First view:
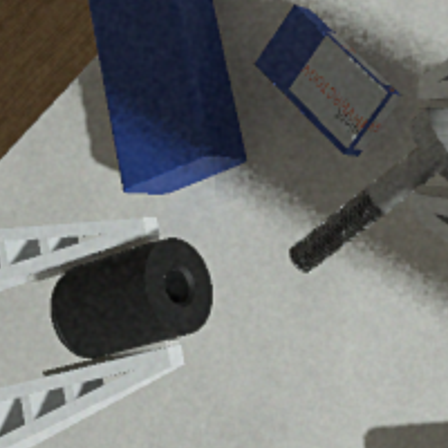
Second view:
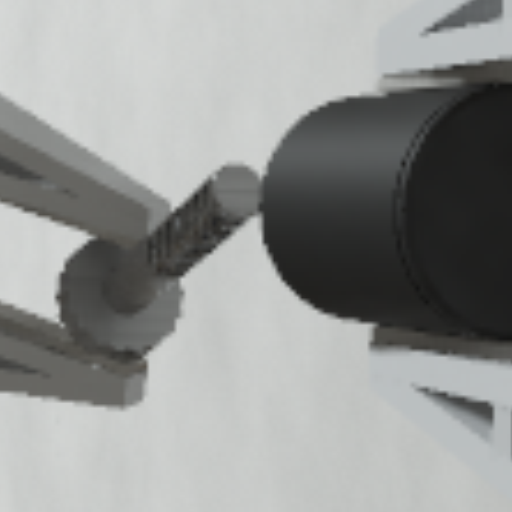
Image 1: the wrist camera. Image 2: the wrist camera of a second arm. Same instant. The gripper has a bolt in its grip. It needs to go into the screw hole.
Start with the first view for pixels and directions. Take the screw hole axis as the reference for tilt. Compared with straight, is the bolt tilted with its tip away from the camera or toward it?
It's tilted with its tip toward the camera.
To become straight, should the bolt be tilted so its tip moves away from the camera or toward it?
It should be tilted so its tip moves away from the camera.
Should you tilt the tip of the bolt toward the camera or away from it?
away
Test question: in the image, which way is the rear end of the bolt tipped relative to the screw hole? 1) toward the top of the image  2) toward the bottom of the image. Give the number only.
1
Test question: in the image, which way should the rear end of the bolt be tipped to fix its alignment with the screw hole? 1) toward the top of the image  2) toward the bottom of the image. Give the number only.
2
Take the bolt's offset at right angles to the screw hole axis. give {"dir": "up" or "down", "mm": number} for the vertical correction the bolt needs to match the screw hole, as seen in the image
{"dir": "up", "mm": 2}
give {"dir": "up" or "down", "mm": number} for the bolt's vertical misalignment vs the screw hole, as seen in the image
{"dir": "down", "mm": 2}
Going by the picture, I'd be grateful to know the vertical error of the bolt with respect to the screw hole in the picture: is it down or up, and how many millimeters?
Down, 2 mm
